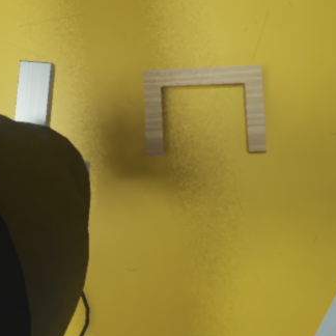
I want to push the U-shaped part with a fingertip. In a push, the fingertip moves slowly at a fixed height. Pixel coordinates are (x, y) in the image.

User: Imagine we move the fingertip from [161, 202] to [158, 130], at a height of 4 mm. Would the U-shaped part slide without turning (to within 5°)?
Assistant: No.

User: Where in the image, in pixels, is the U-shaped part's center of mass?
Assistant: [203, 99]
